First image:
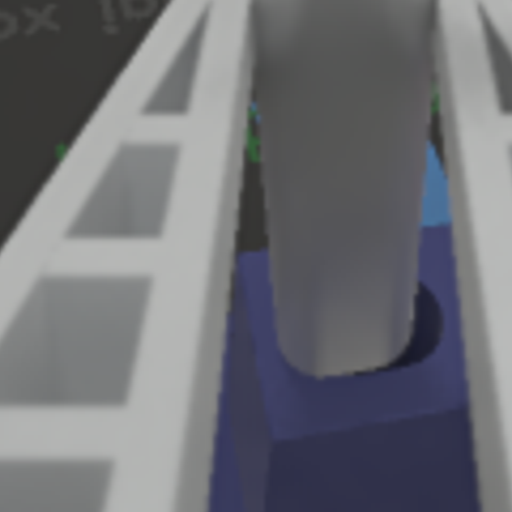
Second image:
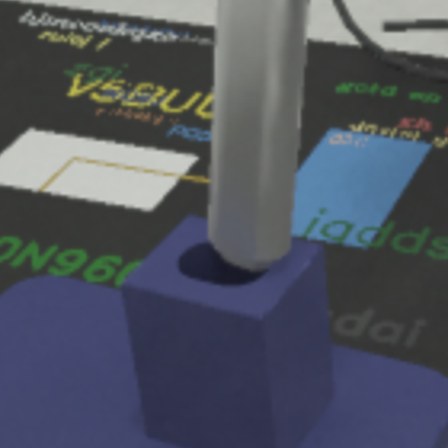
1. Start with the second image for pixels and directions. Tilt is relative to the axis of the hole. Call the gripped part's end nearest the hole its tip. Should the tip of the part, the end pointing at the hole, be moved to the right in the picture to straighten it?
Yes
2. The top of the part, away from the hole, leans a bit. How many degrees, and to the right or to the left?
8° to the right
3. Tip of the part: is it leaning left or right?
Left.
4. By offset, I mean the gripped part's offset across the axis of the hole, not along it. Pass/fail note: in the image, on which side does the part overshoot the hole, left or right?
Right
